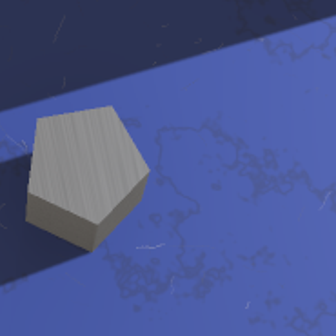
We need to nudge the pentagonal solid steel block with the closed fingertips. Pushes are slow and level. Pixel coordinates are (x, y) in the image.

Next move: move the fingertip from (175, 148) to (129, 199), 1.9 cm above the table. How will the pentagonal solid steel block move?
It slides, and turns clockwise by about 25° (seen from above).
